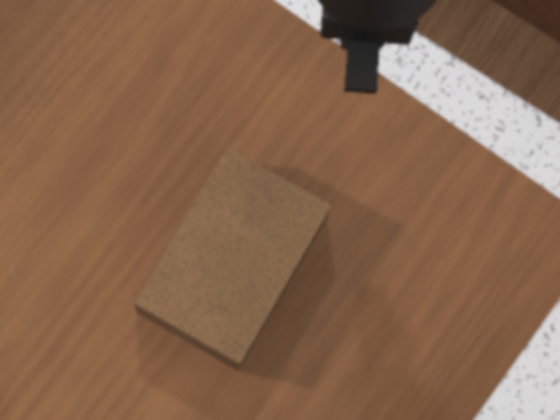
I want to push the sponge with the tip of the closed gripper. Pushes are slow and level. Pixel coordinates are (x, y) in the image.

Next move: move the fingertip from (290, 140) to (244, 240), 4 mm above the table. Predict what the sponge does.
It slides along with almost no turn.
